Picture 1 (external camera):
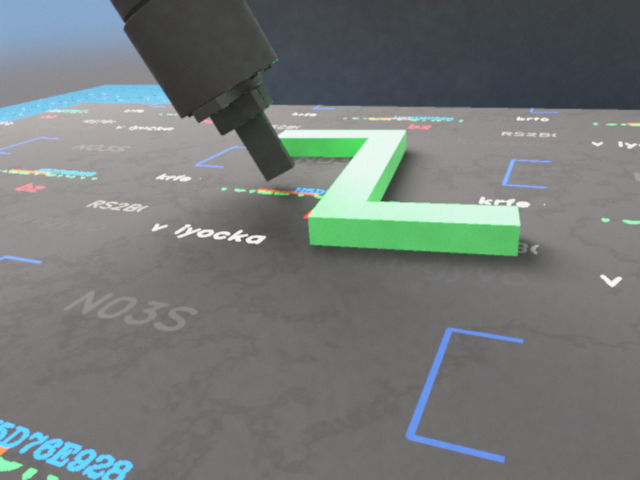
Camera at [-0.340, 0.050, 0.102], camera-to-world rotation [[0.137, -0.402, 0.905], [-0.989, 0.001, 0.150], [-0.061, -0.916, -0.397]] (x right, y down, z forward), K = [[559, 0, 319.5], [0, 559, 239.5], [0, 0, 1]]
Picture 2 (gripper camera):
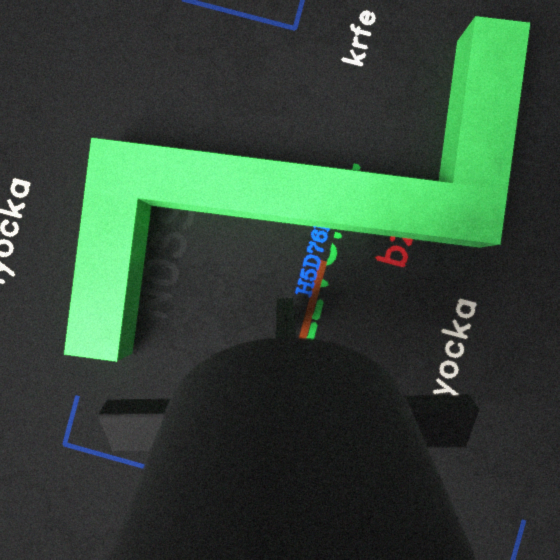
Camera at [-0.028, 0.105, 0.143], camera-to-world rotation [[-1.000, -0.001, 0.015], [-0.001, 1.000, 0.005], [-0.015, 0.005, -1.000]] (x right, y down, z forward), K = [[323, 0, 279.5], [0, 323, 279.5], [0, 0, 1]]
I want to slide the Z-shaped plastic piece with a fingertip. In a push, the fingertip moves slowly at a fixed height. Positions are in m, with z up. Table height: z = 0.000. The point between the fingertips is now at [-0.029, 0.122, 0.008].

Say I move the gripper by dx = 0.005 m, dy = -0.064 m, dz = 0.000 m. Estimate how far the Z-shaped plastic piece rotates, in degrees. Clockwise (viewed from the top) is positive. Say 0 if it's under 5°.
8
